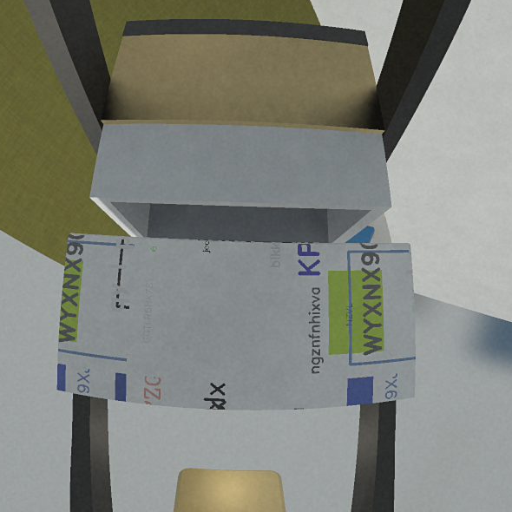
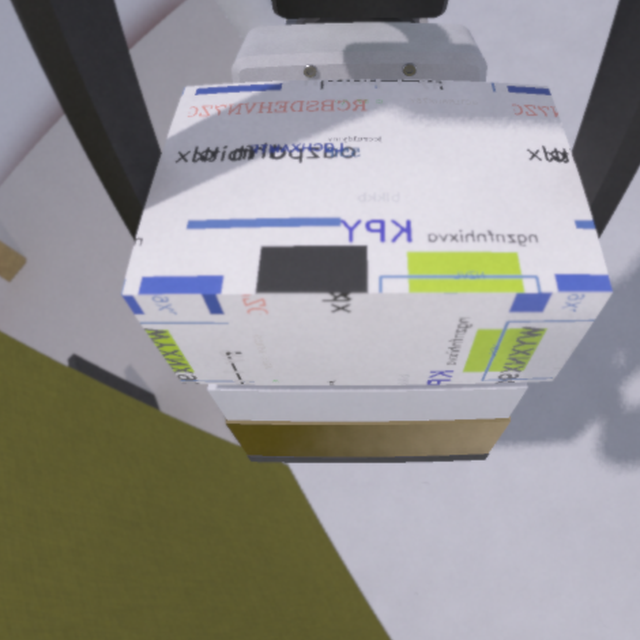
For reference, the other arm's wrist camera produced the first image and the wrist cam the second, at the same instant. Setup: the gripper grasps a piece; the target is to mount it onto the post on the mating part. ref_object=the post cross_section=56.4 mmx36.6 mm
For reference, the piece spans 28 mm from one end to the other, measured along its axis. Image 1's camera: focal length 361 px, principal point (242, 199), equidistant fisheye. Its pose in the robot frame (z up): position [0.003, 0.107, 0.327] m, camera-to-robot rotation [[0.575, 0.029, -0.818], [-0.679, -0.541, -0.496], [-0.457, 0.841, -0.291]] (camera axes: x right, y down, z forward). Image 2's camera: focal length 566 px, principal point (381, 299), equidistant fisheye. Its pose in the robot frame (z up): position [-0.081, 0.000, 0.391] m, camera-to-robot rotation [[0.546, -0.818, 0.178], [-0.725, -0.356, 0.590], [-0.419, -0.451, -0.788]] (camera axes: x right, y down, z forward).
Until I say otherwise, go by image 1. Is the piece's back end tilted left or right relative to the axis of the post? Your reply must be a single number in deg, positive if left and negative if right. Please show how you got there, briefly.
Leading end at (238, 261)
20 mm back along its center line: (236, 352)
If it were straight, that would be at (236, 352)
The difference has a component of 0.0 px right
At about 4.74 px/mm, that's 0.0 / 4.74 = 0.0 mm
Its back end leans asin(0.0 / 20) = 0° that way
So: 0
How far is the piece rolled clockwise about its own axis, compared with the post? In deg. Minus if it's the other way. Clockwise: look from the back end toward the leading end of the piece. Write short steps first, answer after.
Across its leading end, its midline runs from (105, 254) to (370, 262)
Matched to the post, that would run from (105, 254) to (370, 262)
So it's rolled about 0°
So: 0
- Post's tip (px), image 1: (239, 228)
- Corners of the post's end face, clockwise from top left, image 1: (89, 197), (391, 206), (338, 247), (136, 241)
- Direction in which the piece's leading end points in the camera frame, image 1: [0.02, -0.94, 0.33]
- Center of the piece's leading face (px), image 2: (366, 278)
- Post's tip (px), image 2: (367, 300)
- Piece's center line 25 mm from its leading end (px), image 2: (366, 180)
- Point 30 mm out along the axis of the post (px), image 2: (366, 191)
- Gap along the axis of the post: 7.4 mm
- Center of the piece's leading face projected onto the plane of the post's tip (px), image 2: (367, 300)
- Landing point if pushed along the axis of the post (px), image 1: (239, 228)
